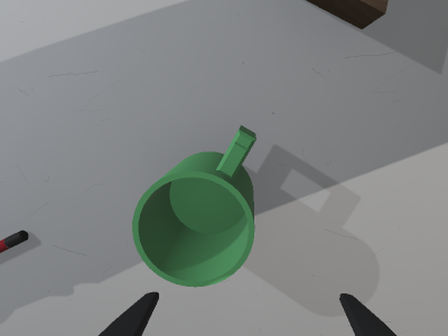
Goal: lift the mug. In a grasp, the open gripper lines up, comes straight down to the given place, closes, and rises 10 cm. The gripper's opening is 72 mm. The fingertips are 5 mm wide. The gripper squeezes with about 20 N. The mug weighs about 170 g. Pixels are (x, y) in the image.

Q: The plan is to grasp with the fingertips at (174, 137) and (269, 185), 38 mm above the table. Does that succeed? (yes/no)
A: yes
